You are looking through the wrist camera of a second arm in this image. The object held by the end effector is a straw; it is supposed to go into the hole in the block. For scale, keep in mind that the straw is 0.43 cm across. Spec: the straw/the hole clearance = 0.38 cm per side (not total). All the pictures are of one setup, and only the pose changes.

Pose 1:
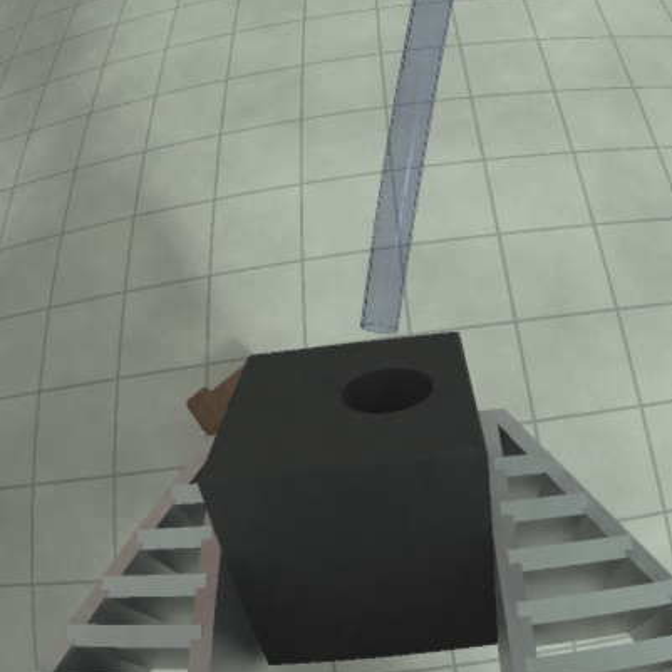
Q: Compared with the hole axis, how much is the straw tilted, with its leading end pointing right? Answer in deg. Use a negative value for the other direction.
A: -14.8
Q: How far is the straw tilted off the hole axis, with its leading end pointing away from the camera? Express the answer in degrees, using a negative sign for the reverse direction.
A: -7.7
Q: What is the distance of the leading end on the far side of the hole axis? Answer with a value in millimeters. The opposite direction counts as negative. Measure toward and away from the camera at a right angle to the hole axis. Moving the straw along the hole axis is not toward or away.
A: -6.7
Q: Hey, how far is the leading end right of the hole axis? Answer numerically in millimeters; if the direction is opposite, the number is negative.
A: +0.1
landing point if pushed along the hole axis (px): x=391, y=415
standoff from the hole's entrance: 11.2 mm

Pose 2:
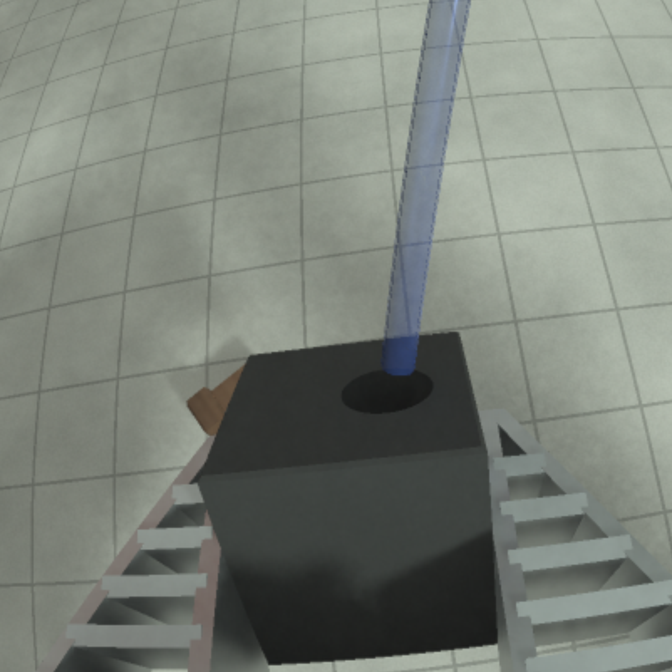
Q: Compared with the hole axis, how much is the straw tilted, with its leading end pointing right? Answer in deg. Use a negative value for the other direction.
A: -12.0
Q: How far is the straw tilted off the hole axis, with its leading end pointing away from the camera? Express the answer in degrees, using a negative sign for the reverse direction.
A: +5.8
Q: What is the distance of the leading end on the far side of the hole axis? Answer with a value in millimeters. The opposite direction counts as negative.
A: +0.5
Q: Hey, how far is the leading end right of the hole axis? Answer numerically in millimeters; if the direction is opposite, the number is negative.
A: +1.7
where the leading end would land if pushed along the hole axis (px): x=400, y=385
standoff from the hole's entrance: 2.8 mm

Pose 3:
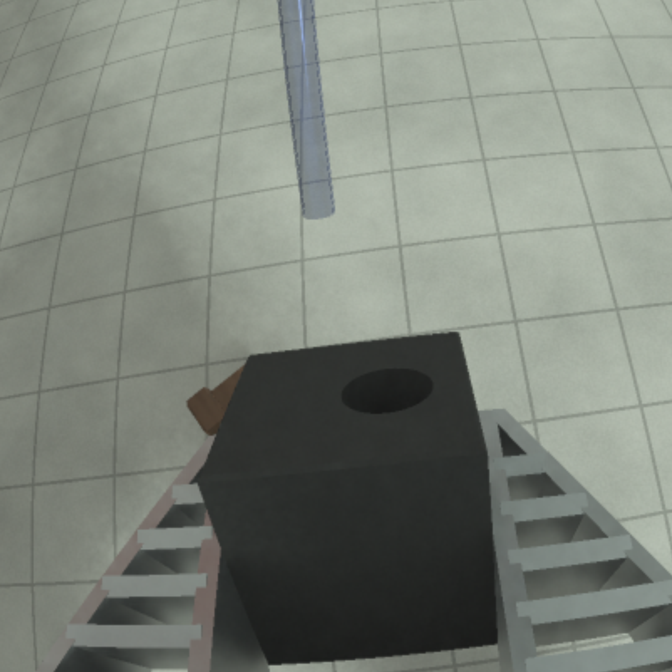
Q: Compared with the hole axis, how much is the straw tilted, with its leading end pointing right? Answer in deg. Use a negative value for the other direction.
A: -0.4
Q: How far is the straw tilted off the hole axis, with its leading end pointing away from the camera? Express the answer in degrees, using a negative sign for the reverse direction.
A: +5.5
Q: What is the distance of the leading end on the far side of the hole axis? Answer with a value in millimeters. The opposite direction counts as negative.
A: +10.2
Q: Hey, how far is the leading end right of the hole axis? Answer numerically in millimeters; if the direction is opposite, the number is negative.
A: -5.4
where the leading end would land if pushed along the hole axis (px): x=341, y=362
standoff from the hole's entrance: 21.4 mm

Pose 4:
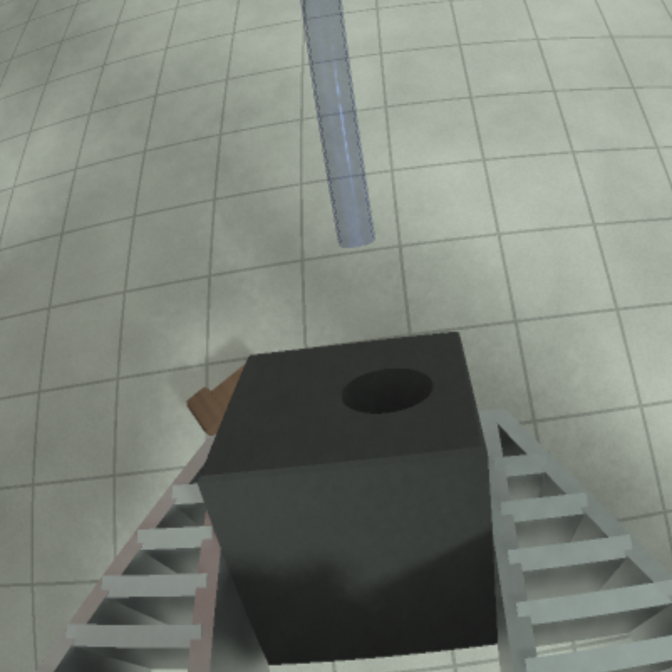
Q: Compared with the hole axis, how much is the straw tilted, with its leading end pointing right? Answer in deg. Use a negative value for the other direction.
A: +2.2
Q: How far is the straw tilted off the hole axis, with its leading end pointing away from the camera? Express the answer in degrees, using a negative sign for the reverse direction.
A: +1.0
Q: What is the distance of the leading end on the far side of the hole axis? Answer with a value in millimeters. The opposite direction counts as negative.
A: -1.0
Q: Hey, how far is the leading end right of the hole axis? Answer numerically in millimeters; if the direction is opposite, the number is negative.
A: -1.2
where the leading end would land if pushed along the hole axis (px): x=378, y=394
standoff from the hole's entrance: 19.9 mm

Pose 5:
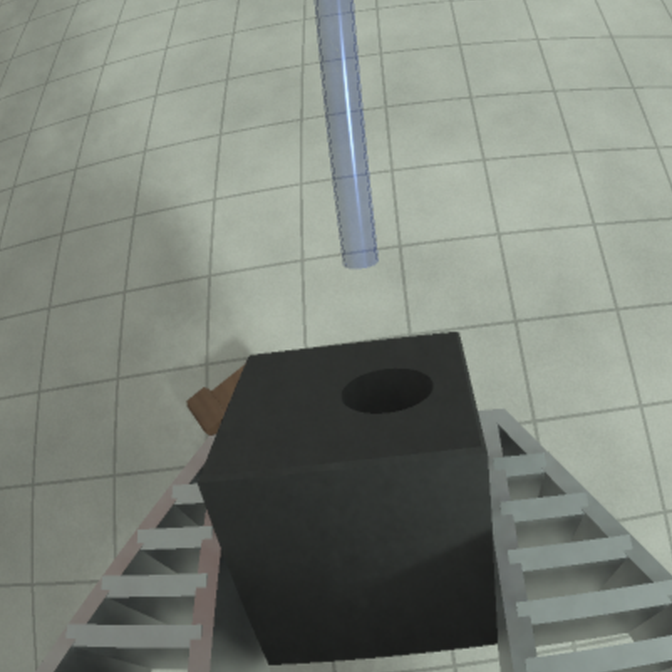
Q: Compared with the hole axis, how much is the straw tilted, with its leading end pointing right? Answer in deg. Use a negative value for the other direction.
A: -0.3
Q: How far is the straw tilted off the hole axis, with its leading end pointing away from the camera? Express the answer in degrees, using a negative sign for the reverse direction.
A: 0.0
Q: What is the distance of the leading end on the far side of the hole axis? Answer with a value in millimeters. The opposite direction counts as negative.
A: +1.0
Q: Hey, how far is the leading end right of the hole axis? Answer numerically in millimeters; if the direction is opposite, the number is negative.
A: -1.1
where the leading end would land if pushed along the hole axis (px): x=378, y=387
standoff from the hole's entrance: 16.7 mm

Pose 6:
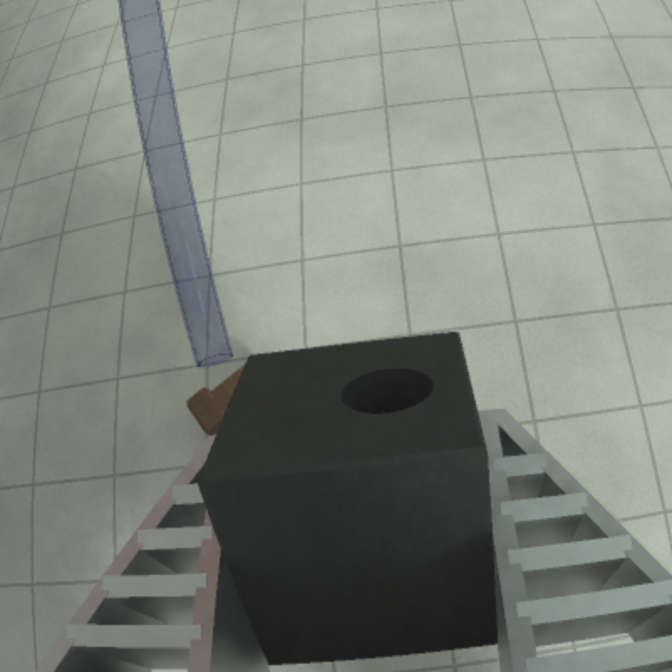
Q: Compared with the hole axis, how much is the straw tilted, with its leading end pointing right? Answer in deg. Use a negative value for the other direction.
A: +2.9
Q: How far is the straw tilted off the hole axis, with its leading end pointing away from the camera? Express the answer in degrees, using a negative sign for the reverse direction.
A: -7.9
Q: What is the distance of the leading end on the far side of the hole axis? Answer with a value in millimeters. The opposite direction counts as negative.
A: -7.8
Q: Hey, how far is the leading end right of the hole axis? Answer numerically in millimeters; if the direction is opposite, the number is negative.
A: -19.1
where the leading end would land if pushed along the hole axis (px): x=240, y=453
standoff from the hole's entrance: 11.8 mm

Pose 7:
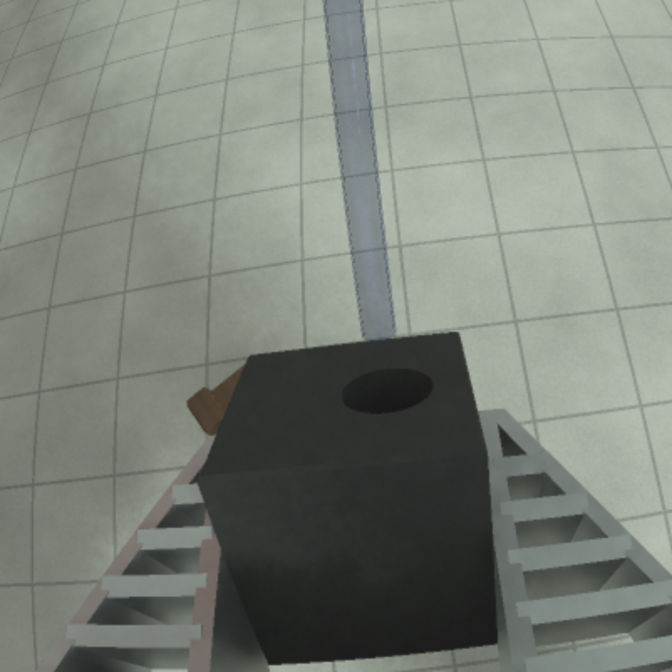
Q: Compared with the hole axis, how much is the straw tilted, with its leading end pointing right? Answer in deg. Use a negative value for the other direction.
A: 0.0
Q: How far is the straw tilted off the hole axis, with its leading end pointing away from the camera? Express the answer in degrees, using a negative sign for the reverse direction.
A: 0.0
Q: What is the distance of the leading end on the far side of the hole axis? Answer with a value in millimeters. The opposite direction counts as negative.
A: 0.0
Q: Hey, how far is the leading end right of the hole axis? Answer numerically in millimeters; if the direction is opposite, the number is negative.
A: 0.0
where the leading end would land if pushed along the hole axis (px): x=386, y=389
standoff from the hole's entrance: 7.7 mm

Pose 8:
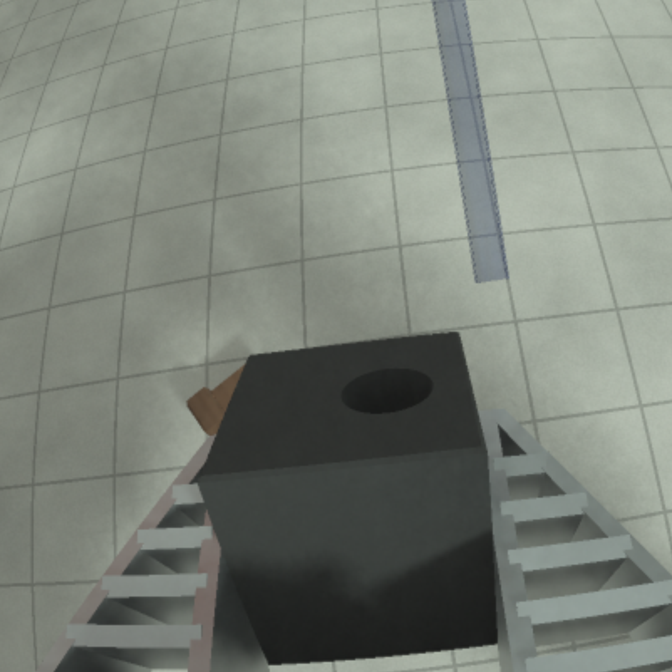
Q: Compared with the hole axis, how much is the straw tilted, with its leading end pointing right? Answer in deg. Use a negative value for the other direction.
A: +3.6
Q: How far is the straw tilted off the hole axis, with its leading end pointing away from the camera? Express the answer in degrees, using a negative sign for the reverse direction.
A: -20.2
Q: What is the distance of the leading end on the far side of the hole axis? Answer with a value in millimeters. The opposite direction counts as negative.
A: +2.1
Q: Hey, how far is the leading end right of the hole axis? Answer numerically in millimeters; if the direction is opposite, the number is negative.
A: +14.3
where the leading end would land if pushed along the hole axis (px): x=497, y=371
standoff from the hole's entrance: 12.4 mm
